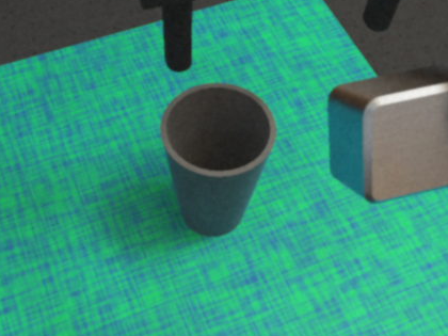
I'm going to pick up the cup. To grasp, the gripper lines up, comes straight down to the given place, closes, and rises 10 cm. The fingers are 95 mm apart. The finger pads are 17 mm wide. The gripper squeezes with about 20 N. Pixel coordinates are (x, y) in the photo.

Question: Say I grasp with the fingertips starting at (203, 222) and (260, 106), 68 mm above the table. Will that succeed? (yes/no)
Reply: yes
